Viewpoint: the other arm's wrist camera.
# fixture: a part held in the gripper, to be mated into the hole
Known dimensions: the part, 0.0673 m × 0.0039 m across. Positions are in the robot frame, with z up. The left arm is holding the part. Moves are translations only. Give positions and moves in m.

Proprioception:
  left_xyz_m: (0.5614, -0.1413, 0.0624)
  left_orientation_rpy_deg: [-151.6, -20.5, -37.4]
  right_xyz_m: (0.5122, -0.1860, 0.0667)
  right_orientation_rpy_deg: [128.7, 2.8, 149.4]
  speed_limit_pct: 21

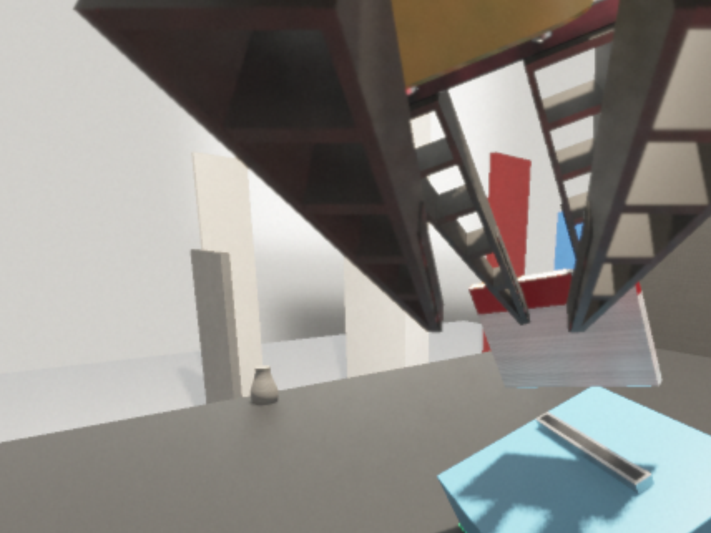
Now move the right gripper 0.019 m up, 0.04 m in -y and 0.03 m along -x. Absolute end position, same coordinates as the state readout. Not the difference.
(0.4822, -0.2260, 0.0857)
